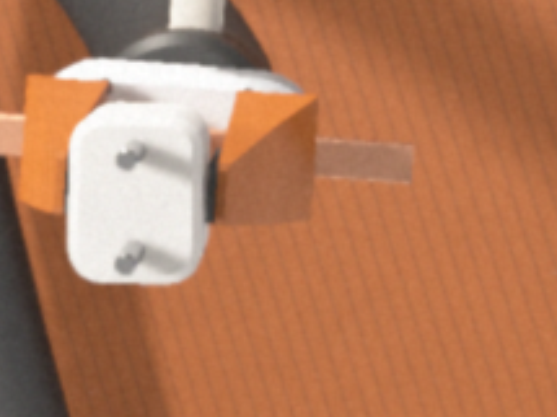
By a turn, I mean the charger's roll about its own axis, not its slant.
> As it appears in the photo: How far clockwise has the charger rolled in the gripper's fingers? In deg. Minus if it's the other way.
-3
